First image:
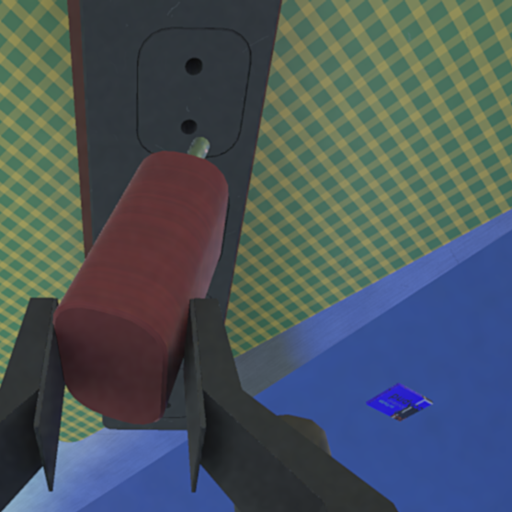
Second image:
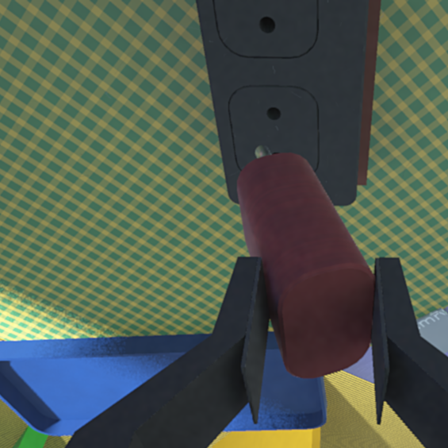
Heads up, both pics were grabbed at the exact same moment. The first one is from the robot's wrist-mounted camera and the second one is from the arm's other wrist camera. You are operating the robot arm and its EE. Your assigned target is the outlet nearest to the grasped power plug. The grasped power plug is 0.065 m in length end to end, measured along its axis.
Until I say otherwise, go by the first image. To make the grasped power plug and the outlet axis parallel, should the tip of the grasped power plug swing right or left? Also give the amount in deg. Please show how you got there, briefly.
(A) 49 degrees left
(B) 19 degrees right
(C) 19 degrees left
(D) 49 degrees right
Tip at (198, 174)
50 mm back along its center line: (135, 314)
If it were straight, that would be at (217, 315)
The difference has a component of 82.0 px left
At about 4.99 px/mm, that's 82.0 / 4.99 = 16.4 mm
Its tail end leans asin(16.4 / 50) = 19° that way, so its tip points right
Answer: C

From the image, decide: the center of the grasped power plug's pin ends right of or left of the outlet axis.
Left

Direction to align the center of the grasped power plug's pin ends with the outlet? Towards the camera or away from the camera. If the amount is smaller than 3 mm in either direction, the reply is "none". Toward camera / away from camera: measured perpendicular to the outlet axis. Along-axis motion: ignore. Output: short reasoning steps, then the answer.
The first image: tip at (198, 174), outlet at (191, 97)
The second image: tip at (264, 177), outlet at (275, 136)
Let g be the gap along the axis, d the offset away from the first image's camera, and s the offset to the right in the first image
s ≈ -0.9 mm
In the first image it looks 19.3 mm out along the axis: 0.44 g + 0.9 d + 0.01 s = 19.3
In the second image it looks 13.1 mm out along the axis: 0.53 g - 0.78 d + 0.34 s = 13.1
Solving: g = 33.1 mm, d = 5.3 mm
Answer: Towards

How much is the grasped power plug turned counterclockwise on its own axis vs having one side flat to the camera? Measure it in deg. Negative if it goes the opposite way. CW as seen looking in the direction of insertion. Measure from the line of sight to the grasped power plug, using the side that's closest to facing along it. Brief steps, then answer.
Across its tip, its midline runs from (191, 173) to (206, 176)
Square to the camera, that would run from (191, 171) to (206, 178)
So it's rolled about 16° counterclockwise
Answer: 16
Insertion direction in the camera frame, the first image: [0.01, -0.68, 0.73]
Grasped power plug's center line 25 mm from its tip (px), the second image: (284, 223)
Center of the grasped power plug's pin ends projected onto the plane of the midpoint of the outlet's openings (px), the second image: (274, 123)
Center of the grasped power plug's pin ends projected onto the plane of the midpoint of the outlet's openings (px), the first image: (190, 114)

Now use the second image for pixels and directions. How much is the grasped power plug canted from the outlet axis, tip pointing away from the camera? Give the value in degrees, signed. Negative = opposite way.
8

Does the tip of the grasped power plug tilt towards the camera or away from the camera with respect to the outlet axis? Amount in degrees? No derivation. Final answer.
8 degrees away
